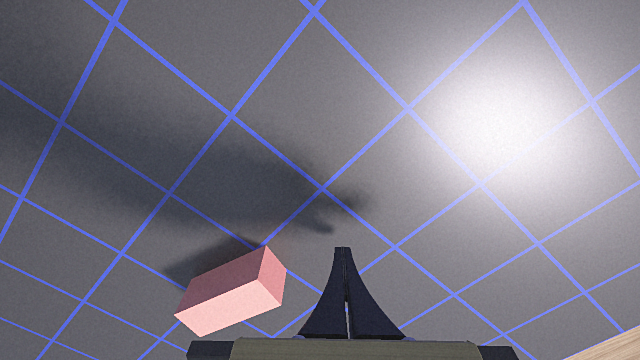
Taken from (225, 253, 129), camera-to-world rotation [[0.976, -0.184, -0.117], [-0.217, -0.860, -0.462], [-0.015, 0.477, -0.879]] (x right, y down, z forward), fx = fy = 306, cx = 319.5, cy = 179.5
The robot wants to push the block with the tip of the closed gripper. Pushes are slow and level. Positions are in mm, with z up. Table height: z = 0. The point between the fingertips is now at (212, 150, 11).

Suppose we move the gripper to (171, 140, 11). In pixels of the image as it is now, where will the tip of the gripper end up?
(269, 277)

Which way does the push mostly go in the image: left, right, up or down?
left

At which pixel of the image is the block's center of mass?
(233, 291)

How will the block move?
It slides along with almost no turn.
